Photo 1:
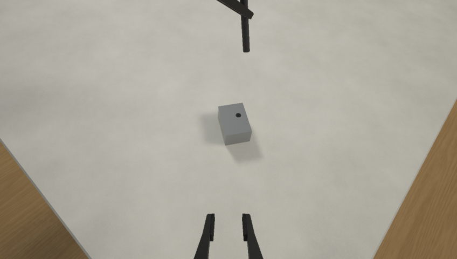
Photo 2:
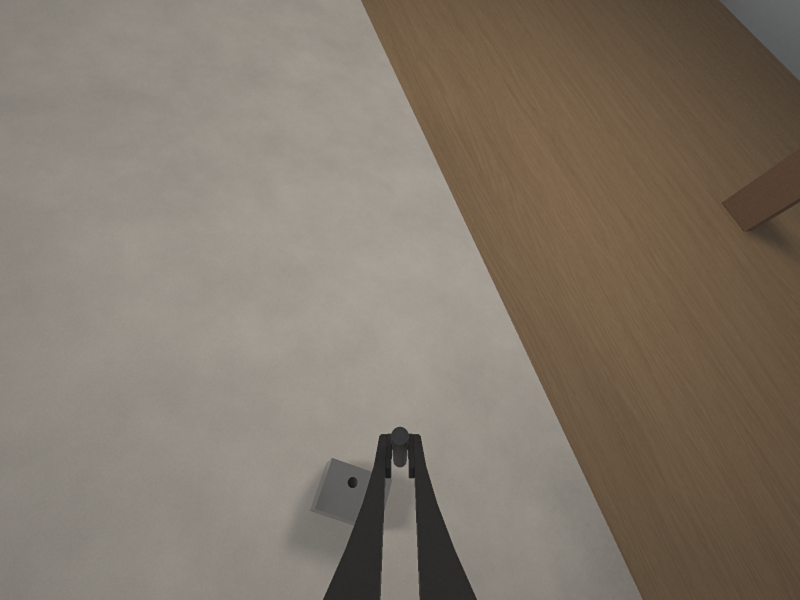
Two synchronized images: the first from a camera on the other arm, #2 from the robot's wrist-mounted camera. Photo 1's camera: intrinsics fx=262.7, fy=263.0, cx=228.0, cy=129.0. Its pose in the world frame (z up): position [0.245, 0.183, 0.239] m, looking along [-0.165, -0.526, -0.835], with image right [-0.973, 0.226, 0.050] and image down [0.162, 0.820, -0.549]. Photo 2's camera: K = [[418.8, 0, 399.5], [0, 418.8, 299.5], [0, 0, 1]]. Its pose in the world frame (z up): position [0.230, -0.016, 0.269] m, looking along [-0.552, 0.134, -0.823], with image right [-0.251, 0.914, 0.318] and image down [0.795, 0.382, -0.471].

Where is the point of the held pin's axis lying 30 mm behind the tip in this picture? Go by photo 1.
(244, 10)
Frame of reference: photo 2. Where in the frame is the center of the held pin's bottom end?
(400, 460)
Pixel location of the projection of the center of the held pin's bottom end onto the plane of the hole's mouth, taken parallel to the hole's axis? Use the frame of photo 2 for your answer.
(352, 483)
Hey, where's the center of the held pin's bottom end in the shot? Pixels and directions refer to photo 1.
(246, 51)
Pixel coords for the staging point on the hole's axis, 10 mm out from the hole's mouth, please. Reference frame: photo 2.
(356, 480)
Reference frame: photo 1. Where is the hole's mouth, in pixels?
(238, 115)
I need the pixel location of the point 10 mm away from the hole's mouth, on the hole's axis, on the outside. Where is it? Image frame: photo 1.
(239, 109)
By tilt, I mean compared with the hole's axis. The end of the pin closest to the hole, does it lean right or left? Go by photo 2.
It leans right.
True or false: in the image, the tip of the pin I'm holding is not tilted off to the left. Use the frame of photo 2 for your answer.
True
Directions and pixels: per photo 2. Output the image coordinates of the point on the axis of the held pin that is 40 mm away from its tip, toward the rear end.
(400, 437)
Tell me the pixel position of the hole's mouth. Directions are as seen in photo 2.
(352, 482)
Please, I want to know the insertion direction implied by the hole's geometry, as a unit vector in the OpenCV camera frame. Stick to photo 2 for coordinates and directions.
[-0.32, 0.47, 0.82]
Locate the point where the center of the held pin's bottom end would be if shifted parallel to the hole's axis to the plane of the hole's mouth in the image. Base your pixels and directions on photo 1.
(237, 115)
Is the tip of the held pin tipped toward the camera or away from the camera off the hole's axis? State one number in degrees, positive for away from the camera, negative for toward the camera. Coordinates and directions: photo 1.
-16
